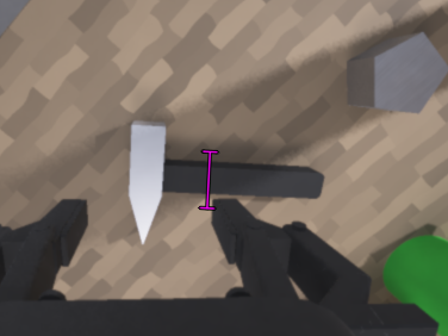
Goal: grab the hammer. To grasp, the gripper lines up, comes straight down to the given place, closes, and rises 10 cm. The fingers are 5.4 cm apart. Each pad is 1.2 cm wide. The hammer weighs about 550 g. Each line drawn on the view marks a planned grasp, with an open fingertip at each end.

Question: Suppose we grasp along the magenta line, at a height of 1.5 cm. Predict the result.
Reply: It swings in the fingers, since they grip too far from its center of mass.
